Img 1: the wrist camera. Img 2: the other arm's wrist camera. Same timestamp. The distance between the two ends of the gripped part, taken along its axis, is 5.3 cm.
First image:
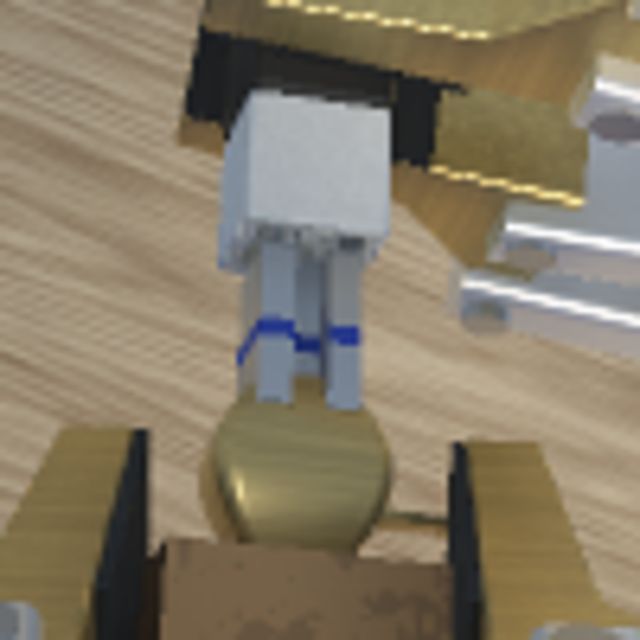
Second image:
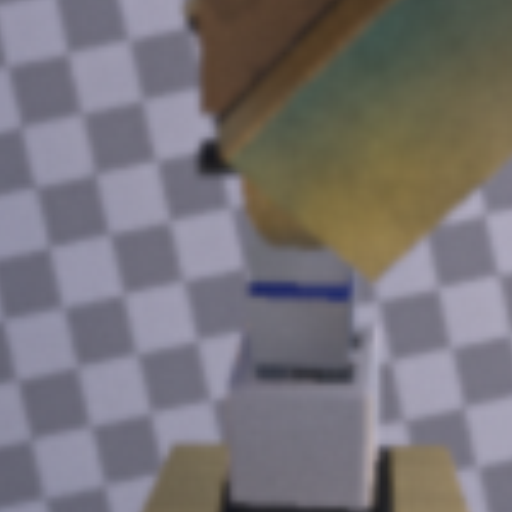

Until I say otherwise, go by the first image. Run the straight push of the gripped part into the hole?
Yes. It's lined up and straight, so slide it straight in.
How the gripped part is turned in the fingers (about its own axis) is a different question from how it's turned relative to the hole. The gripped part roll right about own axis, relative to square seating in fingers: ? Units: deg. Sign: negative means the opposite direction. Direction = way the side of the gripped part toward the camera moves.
14.7
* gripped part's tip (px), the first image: [301, 265]
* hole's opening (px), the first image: [302, 254]
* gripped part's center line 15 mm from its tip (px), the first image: [295, 456]
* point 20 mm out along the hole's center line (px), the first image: [294, 512]
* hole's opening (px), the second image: [305, 354]
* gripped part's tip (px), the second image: [304, 344]
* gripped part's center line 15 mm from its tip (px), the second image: [303, 173]
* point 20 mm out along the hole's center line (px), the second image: [304, 123]
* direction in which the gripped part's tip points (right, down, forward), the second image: [-0.01, 0.94, 0.35]
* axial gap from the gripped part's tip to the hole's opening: 0.9 mm
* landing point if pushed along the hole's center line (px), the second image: [304, 354]
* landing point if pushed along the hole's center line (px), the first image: [301, 254]
